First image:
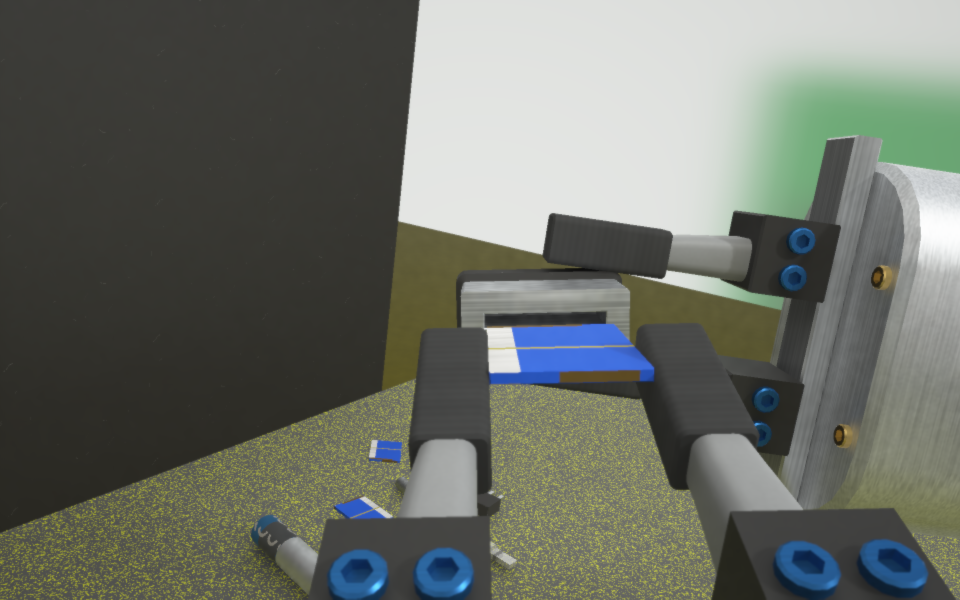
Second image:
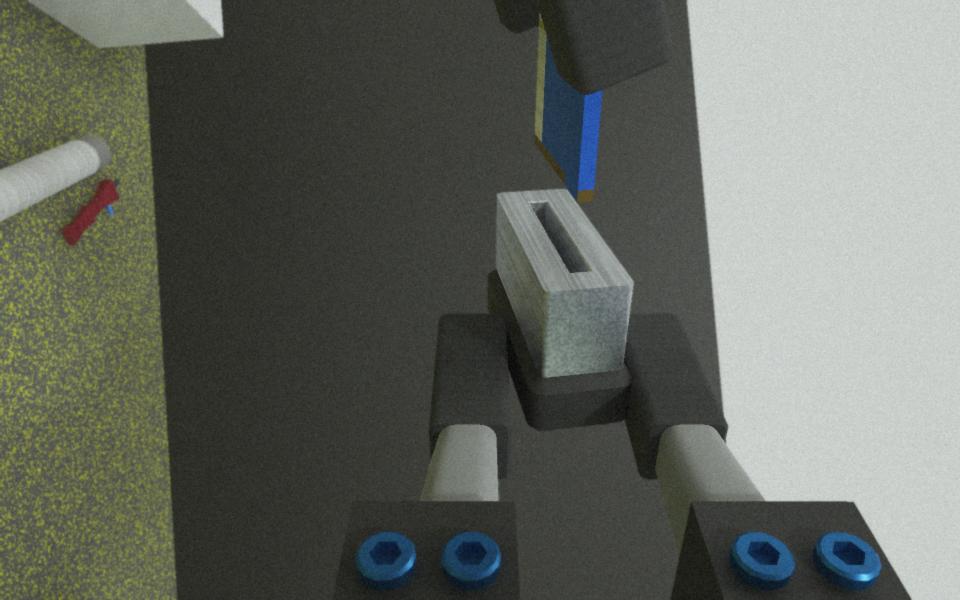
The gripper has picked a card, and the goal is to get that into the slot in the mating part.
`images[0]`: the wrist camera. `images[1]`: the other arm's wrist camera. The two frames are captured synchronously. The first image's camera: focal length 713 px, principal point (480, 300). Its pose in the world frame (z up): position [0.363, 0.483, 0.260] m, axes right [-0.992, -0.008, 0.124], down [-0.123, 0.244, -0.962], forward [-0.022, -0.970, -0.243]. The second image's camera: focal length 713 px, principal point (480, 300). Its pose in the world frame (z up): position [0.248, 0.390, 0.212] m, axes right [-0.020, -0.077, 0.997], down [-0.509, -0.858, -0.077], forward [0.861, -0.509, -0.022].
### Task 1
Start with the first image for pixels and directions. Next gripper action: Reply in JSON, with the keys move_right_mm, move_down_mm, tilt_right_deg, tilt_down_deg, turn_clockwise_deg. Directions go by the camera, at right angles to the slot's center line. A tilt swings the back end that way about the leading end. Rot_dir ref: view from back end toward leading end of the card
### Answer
{"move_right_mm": 0.0, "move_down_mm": 0.0, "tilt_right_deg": 0, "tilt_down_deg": 0, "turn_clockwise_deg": 0}
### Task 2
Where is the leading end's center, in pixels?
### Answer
(550, 330)
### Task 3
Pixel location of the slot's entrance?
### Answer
(545, 319)
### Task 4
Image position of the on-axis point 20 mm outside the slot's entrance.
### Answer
(555, 342)
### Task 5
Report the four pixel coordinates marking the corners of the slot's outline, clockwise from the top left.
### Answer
(484, 314), (606, 311), (606, 325), (484, 328)
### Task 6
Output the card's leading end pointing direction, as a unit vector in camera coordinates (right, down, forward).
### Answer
[0.00, -0.17, 0.99]
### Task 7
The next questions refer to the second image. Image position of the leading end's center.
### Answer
(560, 170)
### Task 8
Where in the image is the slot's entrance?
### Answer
(556, 232)
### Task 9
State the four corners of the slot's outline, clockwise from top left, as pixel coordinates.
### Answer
(529, 201), (546, 200), (590, 270), (570, 272)
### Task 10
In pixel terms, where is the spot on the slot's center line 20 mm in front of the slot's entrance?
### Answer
(564, 99)
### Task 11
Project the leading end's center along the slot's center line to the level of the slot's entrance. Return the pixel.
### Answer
(556, 232)
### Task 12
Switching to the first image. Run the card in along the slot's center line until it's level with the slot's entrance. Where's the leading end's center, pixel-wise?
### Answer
(545, 319)
